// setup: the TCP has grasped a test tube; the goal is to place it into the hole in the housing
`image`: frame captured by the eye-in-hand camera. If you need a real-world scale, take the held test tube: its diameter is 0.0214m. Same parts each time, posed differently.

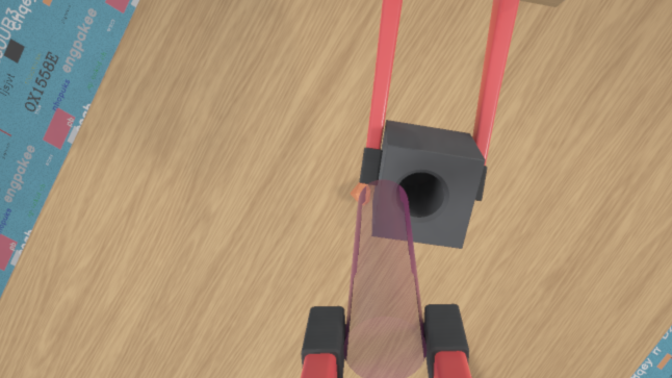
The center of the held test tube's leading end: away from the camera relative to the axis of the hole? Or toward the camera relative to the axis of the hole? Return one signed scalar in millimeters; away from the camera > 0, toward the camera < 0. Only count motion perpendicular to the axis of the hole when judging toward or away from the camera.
-7.9

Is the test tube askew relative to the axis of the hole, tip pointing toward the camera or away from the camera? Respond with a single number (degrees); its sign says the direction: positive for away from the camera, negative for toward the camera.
0
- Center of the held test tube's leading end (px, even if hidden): (383, 202)

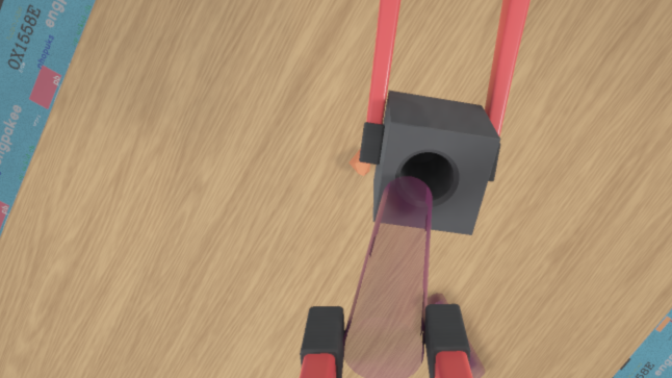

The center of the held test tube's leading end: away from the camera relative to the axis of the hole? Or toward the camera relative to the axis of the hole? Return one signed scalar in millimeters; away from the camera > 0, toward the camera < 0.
+6.5

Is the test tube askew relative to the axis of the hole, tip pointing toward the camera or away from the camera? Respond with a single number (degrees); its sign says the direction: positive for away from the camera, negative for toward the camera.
+5
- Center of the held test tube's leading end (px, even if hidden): (407, 198)
